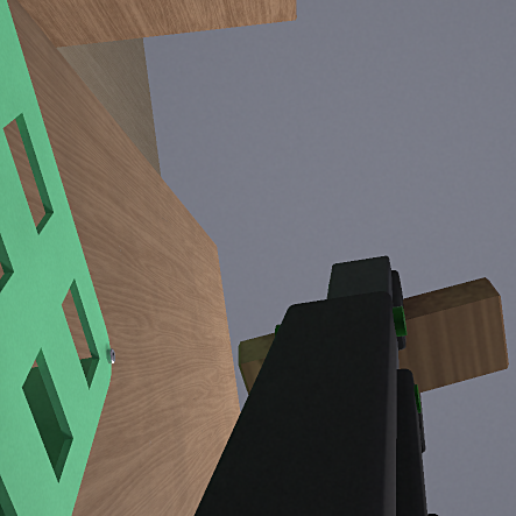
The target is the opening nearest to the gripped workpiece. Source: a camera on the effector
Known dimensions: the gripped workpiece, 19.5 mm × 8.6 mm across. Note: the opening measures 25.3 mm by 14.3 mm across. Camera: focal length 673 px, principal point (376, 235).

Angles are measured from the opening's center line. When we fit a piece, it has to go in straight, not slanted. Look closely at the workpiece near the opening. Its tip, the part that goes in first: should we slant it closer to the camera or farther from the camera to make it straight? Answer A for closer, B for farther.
A
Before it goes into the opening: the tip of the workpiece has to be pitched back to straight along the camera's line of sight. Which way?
Toward the lens
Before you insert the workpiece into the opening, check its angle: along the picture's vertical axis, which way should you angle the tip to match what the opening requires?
Up
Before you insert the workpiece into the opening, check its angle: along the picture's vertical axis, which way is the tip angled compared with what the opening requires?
Down
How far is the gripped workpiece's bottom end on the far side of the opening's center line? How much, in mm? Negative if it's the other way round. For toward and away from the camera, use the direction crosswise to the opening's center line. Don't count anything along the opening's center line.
-3
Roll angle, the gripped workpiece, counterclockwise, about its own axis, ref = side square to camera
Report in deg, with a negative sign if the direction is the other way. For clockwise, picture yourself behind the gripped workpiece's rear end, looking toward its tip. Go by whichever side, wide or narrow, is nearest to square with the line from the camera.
35.5
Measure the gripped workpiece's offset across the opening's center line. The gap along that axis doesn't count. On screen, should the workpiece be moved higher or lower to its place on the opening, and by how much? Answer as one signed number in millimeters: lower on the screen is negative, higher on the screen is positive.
+2 mm
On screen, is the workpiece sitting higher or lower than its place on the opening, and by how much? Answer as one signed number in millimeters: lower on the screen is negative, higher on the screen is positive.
-2 mm
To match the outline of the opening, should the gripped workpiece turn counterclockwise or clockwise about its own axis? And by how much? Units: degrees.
0.0°
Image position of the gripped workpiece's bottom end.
(249, 389)
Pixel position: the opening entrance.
(49, 415)
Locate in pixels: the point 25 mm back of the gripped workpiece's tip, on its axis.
(361, 359)
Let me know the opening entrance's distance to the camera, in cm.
16.4 cm
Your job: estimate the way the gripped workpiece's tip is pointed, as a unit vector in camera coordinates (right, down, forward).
[-0.97, 0.24, -0.09]
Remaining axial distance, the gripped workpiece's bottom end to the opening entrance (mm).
43 mm
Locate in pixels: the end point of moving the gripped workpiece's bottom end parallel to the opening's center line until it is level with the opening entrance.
(45, 427)
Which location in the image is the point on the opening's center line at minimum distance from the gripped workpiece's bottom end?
(249, 378)
